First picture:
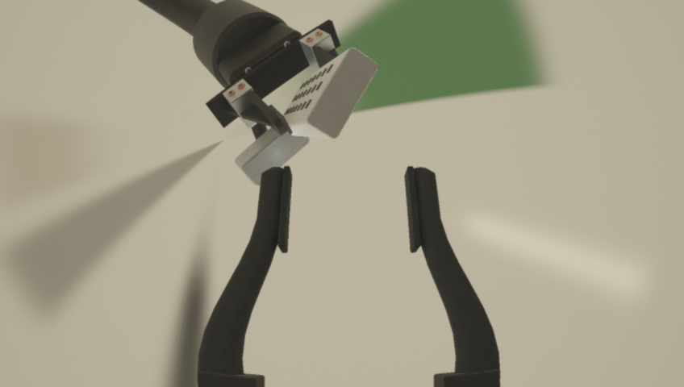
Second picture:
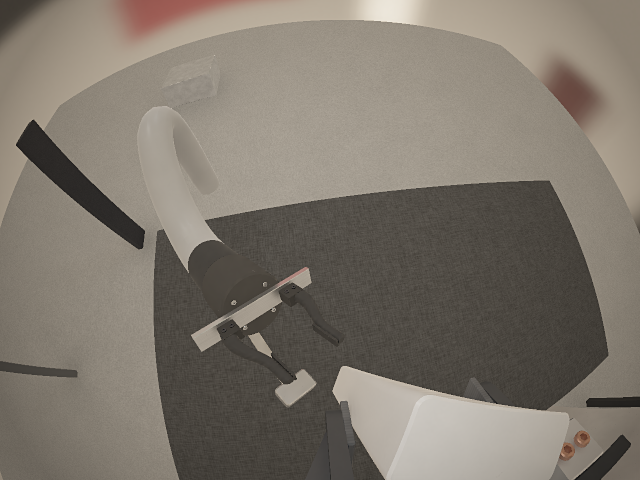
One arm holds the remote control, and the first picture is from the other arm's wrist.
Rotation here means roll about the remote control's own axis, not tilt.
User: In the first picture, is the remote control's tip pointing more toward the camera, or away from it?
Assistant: Toward

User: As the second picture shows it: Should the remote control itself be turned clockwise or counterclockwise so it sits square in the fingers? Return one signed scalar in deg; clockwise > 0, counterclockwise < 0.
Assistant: -23

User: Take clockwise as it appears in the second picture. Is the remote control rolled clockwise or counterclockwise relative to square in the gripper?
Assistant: Clockwise
